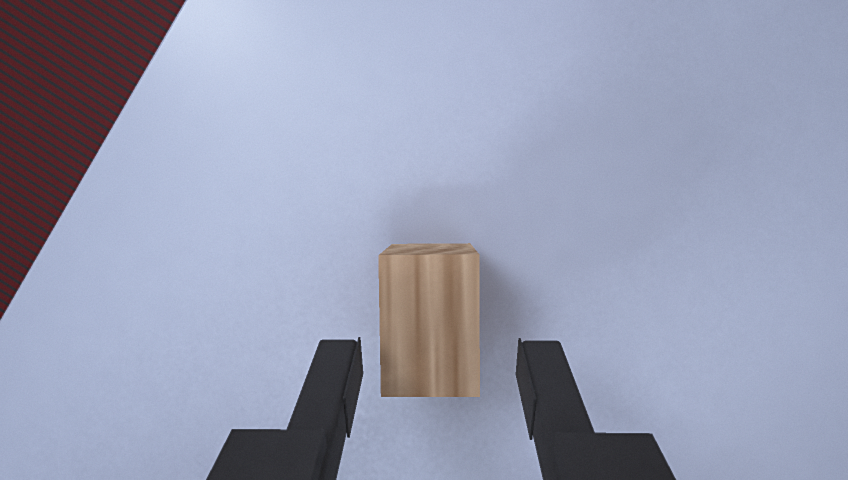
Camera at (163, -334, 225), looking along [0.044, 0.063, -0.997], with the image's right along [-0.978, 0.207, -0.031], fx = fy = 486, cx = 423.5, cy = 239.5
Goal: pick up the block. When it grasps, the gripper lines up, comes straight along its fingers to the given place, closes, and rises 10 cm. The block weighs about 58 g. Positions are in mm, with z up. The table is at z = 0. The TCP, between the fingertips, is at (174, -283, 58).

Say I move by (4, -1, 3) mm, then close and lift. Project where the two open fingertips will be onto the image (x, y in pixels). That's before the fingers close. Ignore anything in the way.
(349, 356) and (506, 357)

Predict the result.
The fingers miss it, and close on air.

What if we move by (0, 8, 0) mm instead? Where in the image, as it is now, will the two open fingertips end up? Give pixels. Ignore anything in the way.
(367, 378) and (521, 379)

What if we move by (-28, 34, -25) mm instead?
(457, 403) and (591, 404)
